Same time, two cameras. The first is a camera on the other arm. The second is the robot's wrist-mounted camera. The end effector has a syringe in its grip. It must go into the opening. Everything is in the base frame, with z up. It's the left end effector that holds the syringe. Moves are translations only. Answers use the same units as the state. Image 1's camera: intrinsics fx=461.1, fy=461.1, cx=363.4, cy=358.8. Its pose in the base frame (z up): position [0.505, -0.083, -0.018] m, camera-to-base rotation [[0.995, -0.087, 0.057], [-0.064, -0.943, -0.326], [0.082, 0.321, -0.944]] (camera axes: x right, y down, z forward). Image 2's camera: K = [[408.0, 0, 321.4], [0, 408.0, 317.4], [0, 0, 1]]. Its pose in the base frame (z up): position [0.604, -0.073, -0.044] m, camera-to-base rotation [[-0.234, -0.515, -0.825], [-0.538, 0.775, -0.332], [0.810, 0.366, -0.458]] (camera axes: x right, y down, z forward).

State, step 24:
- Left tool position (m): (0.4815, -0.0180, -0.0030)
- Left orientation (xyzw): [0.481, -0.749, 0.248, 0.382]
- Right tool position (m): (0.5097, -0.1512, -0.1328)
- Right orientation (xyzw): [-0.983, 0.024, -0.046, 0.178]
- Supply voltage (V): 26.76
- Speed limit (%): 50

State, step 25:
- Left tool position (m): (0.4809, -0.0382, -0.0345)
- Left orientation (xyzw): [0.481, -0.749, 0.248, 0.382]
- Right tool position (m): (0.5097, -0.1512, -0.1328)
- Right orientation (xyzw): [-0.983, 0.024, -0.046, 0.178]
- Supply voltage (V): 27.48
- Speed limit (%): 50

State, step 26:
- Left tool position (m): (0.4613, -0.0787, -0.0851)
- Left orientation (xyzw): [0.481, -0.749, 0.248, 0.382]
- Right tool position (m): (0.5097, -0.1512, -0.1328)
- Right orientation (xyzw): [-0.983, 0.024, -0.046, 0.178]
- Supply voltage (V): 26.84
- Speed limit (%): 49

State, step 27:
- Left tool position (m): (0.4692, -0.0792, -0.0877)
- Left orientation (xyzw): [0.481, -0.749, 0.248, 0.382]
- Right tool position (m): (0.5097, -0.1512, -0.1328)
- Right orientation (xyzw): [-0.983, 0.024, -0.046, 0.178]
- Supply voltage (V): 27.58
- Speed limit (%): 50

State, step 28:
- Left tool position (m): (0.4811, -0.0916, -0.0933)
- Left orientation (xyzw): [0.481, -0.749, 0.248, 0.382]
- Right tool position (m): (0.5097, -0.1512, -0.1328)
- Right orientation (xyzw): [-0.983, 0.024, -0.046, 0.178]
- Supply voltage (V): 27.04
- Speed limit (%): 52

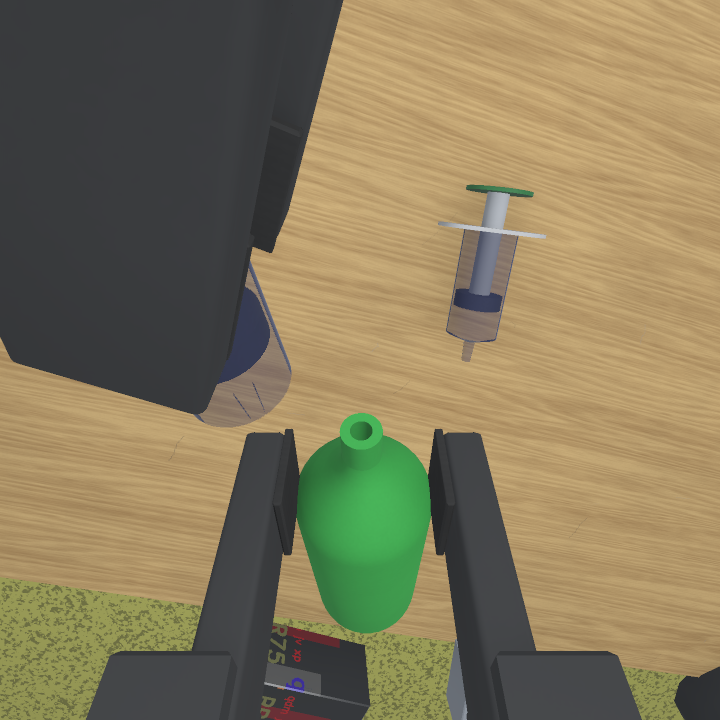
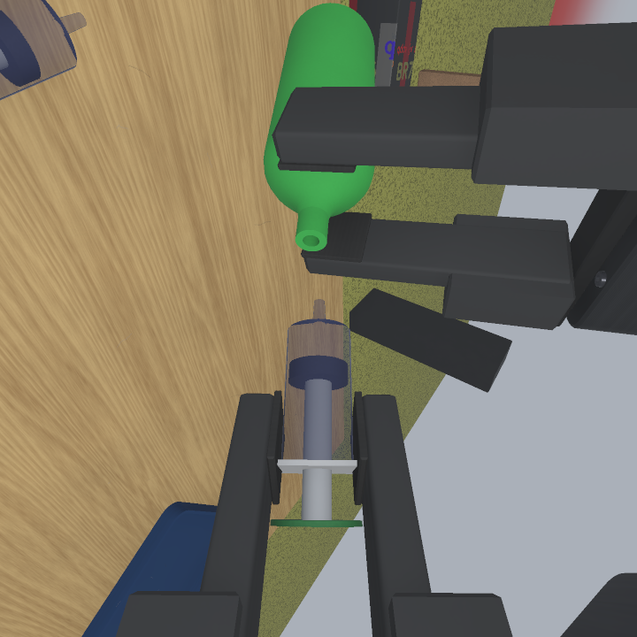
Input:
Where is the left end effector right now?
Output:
(0.4811, -0.0916, -0.0933)
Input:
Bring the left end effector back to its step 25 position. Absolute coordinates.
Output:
(0.4809, -0.0382, -0.0345)
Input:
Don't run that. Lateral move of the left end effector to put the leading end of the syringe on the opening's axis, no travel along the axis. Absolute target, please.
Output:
(0.5045, -0.0928, -0.0912)
